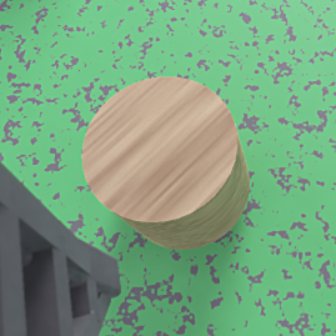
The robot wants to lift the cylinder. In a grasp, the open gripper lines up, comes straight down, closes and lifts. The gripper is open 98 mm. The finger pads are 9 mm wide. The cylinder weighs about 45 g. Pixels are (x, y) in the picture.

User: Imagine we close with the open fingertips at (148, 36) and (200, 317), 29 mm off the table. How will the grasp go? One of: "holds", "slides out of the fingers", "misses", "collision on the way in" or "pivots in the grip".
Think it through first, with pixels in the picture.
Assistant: Way in: clear.
The fingers overlap it by 16 mm from their tips.
Width at the pads: 45 mm
Once gripped, the pads press on it head-on.
Weight: about 45 g
Center of mass: (175, 168), 0 mm horizontally from the middle of where it's gripped
The pads can hold that.
Answer: holds
